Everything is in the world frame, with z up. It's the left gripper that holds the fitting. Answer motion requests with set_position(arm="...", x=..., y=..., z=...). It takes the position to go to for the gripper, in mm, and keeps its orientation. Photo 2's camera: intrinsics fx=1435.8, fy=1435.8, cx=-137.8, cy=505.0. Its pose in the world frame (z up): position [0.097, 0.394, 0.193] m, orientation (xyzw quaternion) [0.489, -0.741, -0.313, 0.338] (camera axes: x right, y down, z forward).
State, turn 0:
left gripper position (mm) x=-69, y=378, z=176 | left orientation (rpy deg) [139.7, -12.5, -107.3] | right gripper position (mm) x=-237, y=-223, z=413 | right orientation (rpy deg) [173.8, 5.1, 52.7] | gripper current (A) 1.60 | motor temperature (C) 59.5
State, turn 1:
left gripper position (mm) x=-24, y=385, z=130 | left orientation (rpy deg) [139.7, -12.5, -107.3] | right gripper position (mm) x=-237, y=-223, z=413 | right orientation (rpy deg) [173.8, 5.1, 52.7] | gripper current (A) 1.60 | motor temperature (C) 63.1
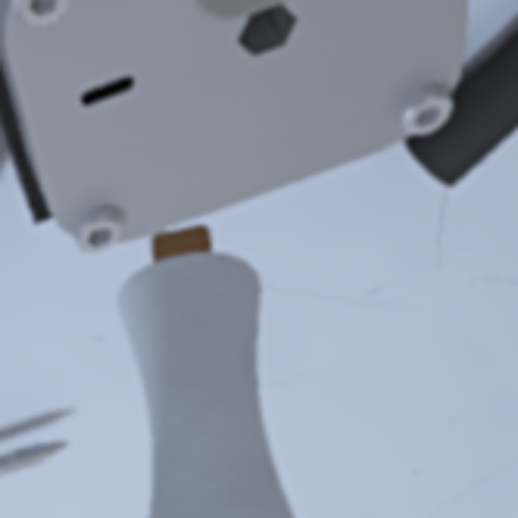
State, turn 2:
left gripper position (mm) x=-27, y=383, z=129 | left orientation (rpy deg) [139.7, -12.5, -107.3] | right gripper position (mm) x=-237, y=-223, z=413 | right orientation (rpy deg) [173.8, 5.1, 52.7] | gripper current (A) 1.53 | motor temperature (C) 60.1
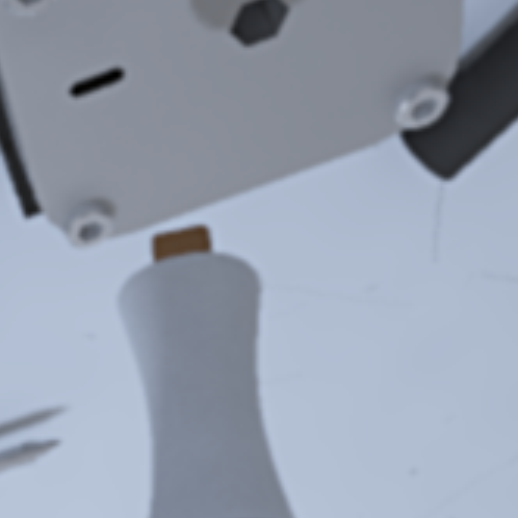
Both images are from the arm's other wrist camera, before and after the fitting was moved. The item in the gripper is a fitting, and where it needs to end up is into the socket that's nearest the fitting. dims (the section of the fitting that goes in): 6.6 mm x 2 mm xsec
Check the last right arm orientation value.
[173.8, 5.1, 52.7]
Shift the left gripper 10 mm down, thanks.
set_position(arm="left", x=-27, y=383, z=119)
